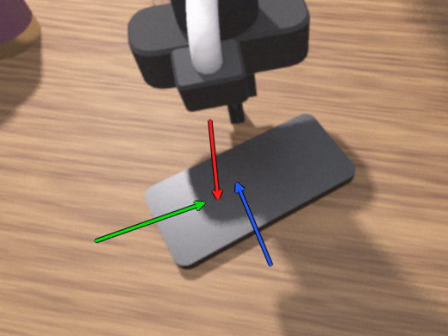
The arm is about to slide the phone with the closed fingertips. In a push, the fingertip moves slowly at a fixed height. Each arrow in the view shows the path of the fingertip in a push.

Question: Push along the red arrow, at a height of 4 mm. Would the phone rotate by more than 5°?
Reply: Yes
